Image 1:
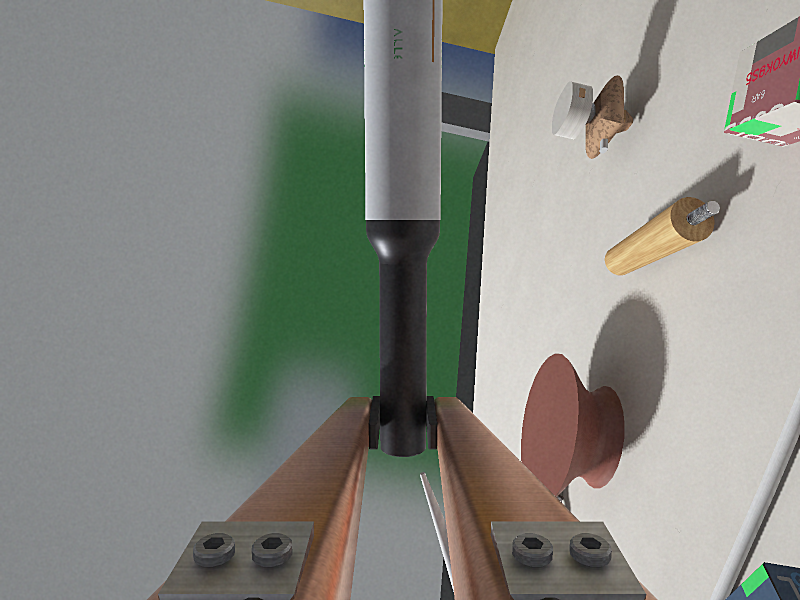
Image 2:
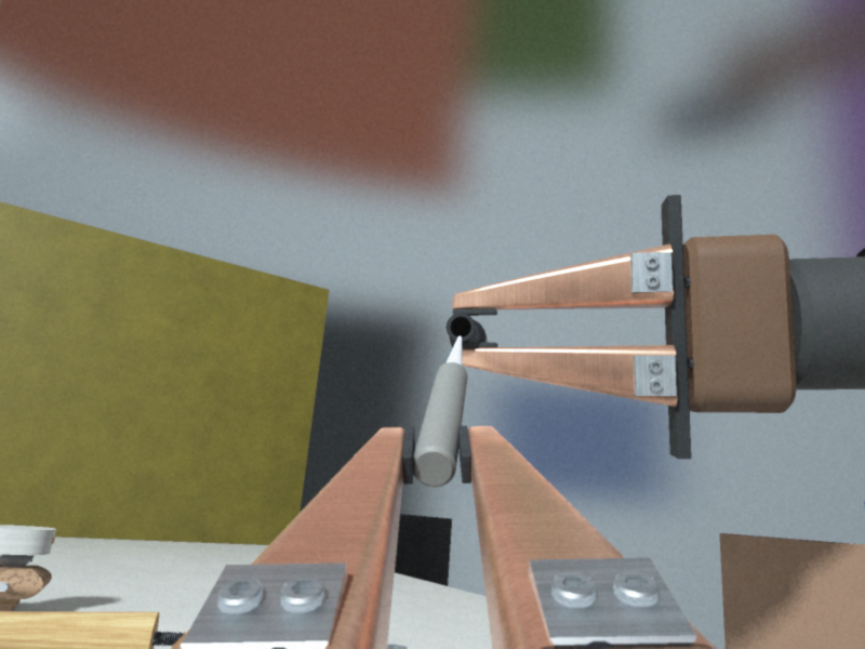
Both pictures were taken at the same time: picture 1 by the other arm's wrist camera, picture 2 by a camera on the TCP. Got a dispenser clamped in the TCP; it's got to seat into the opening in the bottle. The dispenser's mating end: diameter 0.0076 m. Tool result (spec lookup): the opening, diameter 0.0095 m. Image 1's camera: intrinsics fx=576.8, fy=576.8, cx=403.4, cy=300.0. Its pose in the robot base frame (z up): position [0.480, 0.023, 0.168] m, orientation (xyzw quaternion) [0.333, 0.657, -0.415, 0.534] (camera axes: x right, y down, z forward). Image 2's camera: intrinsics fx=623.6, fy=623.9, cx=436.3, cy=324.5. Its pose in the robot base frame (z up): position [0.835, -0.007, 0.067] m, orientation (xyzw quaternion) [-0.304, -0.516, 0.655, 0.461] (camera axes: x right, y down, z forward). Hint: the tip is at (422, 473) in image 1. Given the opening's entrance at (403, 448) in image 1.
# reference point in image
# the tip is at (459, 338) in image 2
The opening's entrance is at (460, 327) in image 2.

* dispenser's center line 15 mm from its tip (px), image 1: (438, 519)
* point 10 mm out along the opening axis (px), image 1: (403, 481)
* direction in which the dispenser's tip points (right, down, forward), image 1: [-0.32, -0.94, -0.13]
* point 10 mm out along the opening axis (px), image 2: (459, 324)
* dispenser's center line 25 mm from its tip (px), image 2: (456, 354)
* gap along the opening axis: 7.5 mm
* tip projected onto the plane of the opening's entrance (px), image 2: (460, 339)
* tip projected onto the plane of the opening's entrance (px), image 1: (422, 448)

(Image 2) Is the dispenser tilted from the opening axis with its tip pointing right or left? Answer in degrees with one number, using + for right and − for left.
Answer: -0.4

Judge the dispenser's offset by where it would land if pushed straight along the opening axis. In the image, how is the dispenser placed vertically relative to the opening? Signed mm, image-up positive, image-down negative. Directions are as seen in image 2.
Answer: -5.5 mm

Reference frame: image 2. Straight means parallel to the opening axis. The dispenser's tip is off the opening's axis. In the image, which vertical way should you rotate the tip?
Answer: Down

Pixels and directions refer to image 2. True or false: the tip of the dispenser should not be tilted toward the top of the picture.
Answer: True
